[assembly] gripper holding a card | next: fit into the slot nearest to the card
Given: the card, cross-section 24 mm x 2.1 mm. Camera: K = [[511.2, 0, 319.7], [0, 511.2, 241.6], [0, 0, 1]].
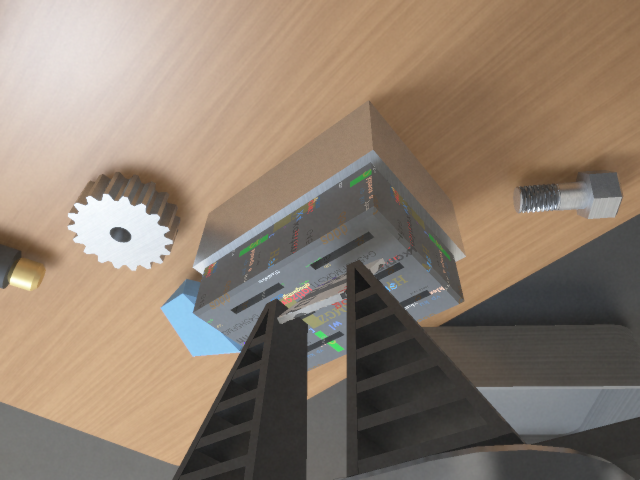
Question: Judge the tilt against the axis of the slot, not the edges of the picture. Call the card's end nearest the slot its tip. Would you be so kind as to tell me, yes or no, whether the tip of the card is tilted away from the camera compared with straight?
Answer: Yes

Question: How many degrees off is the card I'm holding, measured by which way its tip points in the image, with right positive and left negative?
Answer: 22°

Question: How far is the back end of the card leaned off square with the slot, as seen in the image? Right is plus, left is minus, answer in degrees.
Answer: -22°

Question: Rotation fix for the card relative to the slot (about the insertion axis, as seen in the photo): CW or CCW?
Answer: CCW

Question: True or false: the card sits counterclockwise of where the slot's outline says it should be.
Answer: False.

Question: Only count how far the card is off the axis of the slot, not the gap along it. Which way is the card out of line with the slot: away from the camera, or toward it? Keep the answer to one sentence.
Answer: It is out of line away from the camera.

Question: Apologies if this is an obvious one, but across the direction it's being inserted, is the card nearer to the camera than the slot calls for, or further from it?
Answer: further

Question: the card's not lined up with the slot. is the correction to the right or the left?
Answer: to the left

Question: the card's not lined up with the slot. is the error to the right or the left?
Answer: to the right

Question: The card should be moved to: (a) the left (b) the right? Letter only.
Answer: a
